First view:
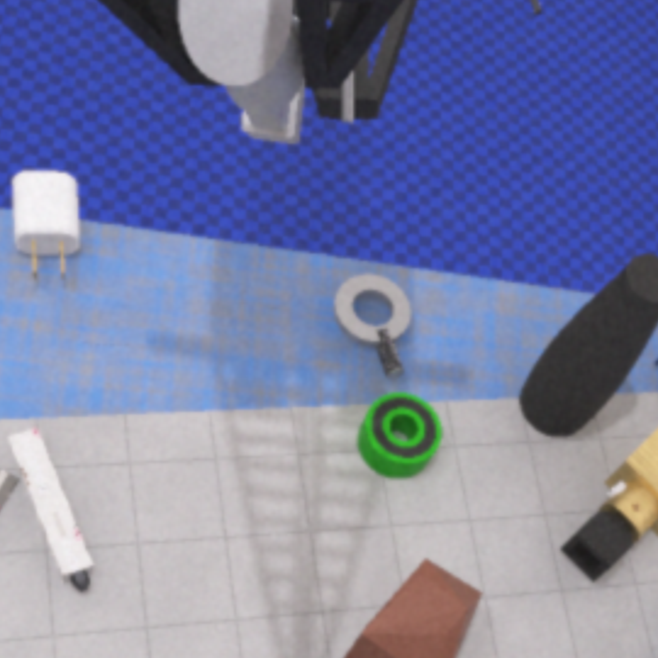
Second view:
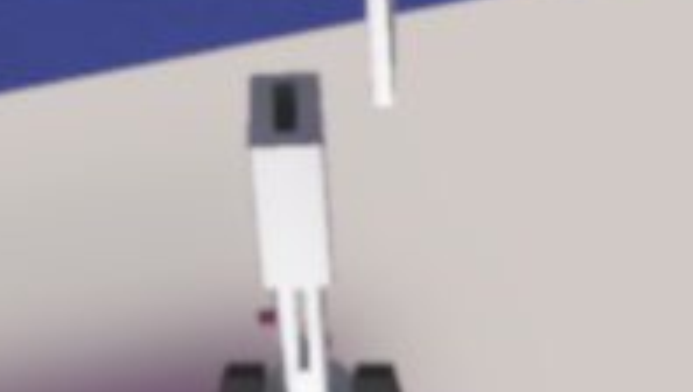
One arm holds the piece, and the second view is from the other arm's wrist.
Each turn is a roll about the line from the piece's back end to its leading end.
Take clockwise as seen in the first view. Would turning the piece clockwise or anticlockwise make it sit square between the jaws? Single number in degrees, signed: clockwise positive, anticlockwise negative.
-6

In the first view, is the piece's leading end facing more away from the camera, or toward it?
Away

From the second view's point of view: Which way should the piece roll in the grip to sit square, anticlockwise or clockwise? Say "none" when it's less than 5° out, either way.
Clockwise

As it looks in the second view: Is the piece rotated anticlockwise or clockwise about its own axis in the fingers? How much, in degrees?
Anticlockwise, 6°

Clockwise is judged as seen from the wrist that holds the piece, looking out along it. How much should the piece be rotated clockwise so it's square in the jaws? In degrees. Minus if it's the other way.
-6
